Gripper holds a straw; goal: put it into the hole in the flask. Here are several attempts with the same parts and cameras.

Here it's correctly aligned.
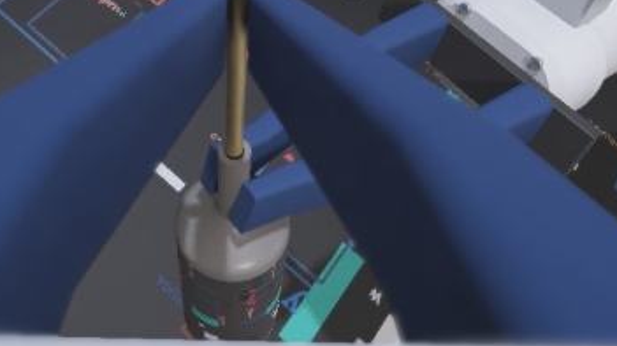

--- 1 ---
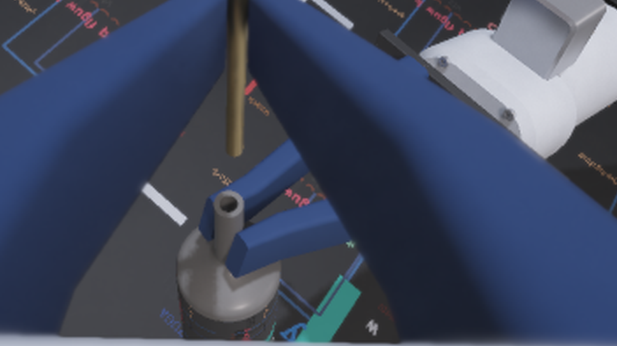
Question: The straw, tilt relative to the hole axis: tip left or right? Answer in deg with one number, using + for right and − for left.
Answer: 0

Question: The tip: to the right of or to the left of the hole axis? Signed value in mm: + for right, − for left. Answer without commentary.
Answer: 1

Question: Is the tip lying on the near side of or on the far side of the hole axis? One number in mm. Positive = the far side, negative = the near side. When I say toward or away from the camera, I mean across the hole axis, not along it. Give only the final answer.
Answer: -1

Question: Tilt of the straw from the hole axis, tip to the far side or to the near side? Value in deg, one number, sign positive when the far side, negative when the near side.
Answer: 2

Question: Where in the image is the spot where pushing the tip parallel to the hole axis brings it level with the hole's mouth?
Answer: (233,206)

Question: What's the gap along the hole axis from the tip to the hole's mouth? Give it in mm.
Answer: 30 mm

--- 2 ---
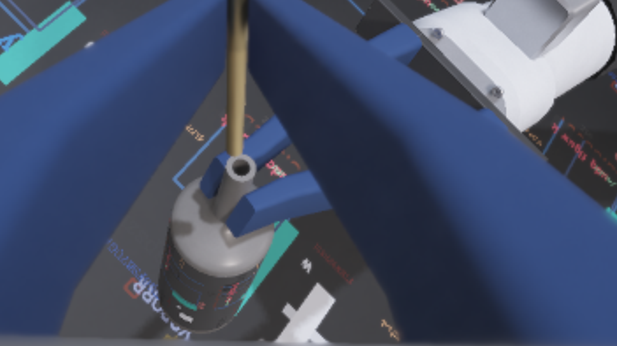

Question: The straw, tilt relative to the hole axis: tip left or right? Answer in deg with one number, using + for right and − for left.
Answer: 8

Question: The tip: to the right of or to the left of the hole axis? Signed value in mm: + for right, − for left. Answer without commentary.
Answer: -3

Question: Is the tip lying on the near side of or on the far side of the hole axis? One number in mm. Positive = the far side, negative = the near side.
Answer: -7

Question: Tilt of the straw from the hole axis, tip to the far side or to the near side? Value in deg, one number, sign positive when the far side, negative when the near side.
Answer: -2

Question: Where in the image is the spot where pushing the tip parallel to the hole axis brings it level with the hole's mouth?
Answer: (223,183)

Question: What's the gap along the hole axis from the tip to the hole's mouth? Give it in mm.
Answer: 21 mm

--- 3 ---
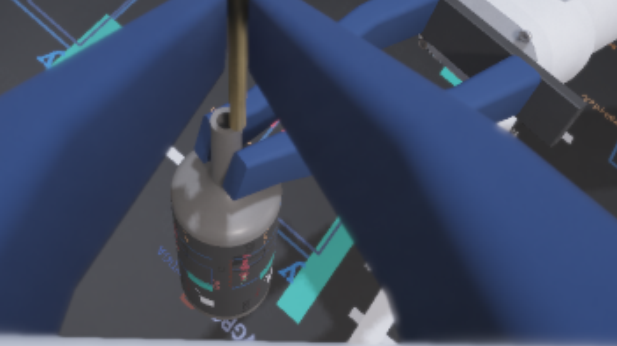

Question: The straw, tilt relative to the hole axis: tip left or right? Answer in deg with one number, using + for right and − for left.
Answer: 1

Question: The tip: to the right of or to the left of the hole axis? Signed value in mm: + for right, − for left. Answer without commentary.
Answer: 3

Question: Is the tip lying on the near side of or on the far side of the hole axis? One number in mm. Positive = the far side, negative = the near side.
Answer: -1

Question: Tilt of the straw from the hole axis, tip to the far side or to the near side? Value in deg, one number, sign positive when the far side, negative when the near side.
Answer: 7

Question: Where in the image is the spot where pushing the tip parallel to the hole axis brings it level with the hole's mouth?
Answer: (237,124)

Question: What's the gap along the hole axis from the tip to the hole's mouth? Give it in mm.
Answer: 0 mm

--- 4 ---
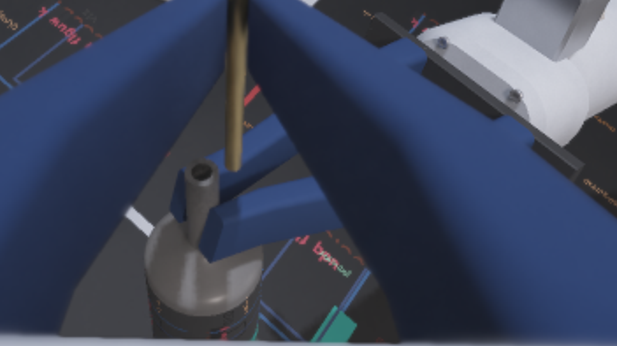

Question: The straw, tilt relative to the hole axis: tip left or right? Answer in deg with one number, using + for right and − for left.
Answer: 0

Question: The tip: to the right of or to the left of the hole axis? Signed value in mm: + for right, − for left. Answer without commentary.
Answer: 8

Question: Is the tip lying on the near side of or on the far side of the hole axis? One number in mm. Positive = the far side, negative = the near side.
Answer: 2

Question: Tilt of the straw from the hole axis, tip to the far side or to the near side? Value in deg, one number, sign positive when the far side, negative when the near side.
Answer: 1

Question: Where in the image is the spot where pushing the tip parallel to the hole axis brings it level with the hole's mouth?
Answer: (232,165)

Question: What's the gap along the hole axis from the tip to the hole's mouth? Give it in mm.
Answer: 1 mm
